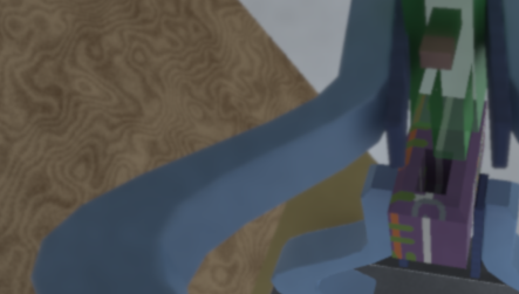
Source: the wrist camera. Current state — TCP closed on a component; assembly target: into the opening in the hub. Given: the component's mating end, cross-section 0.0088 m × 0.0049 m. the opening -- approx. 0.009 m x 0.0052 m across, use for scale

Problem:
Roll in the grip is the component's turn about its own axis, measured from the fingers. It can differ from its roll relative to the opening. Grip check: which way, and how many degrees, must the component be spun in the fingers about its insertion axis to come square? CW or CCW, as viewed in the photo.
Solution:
CCW 10°
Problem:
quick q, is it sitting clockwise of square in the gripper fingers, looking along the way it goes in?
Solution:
yes
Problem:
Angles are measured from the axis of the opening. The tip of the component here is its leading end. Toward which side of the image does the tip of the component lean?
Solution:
Right
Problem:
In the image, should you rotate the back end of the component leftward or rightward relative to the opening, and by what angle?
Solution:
Rightward, 2°
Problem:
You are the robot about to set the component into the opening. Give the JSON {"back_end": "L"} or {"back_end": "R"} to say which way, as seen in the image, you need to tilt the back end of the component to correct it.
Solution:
{"back_end": "R"}
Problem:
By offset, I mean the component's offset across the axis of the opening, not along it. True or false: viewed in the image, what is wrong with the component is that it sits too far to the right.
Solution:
True
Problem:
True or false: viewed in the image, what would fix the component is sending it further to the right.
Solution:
False
